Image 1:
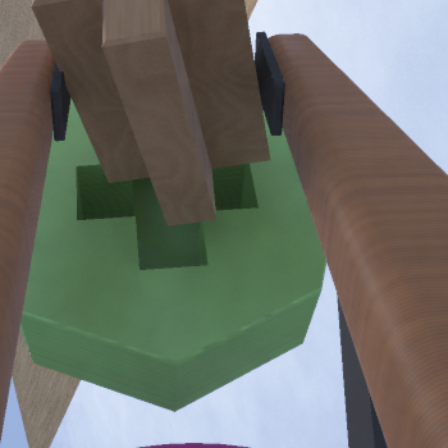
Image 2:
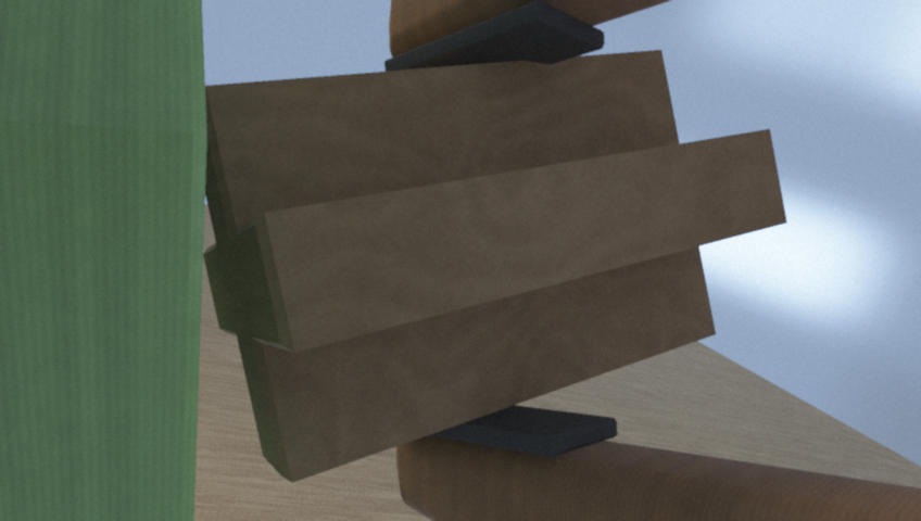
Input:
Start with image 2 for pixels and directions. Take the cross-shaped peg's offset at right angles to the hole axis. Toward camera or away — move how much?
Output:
3.4 mm toward the camera.
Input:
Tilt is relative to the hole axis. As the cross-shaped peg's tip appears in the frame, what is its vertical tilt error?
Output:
Tip tilted down
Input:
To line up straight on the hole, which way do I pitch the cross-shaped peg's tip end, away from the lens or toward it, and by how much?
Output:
Away from the lens, 2°
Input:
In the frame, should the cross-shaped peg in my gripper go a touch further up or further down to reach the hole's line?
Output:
up
